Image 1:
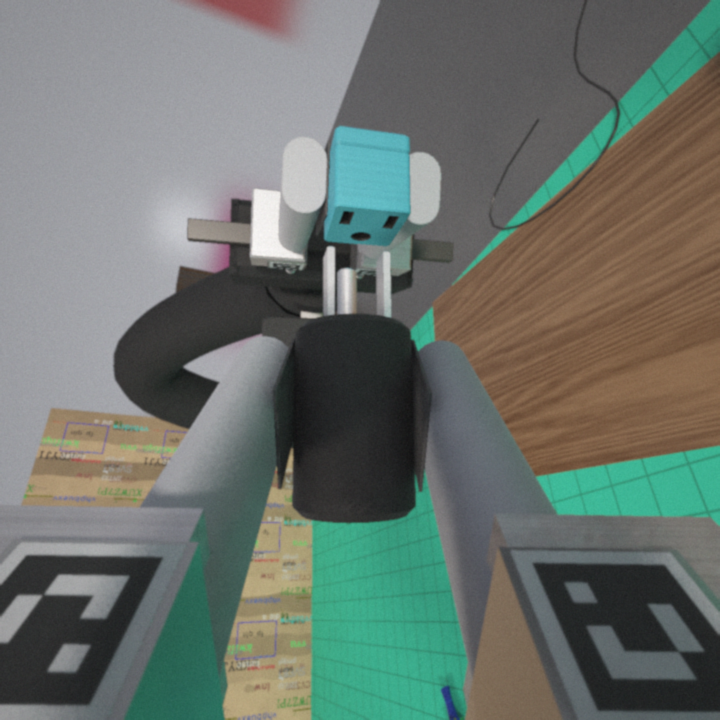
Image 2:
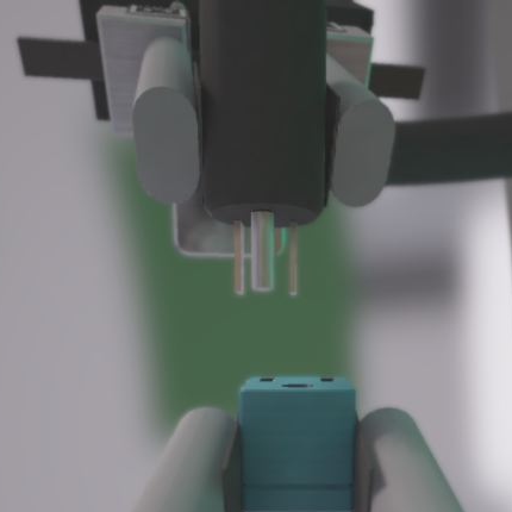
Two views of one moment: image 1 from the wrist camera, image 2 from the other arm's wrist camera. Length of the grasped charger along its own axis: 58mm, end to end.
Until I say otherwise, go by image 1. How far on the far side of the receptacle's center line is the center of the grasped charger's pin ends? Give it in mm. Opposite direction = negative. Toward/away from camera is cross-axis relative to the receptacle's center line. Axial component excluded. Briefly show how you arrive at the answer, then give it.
Image 1: tip at x=351, y=262, receptacle at x=364, y=228
Image 2: tip at x=264, y=292, receptacle at x=297, y=382
Let g be the gap along the axis, d the offset away from image 1's camera, and s the offset to the right in image 1
s ≈ -3.5 mm
In image 1 it looks 7.9 mm out along the axis: 0.9 g + 0.43 d + 0.01 s = 7.9
In image 2 it looks 20.4 mm out along the axis: 0.99 g - 0.1 d + 0.02 s = 20.4
Solving: g = 18.6 mm, d = -20.5 mm
Final answer: -20.5
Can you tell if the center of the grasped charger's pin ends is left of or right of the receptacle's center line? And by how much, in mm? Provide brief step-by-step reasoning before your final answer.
Tip at x=351, y=262, receptacle at x=364, y=228
Gap along the axis ≈ 18.5 mm
Pushed straight in, it lands at x=352, y=190
Its miss has a component of 12.9 px left
Scale that way ≈ 3.7 px/mm
Offset = 12.9 / 3.7 = 3.5 mm
Final answer: left, 3.5 mm
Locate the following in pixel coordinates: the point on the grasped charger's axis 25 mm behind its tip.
x=352, y=364
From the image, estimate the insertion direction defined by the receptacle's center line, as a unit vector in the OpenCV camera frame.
[0.00, -0.99, 0.16]
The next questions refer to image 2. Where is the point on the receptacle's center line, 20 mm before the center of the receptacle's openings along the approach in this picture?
x=297, y=278
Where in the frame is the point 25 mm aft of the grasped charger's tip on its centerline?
x=264, y=176
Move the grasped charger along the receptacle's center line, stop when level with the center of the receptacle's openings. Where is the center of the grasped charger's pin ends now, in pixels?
x=265, y=373
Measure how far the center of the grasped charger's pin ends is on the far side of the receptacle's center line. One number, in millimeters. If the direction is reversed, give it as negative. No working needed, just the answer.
19.7
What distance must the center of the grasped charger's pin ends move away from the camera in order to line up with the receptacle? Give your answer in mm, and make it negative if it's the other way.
-19.7
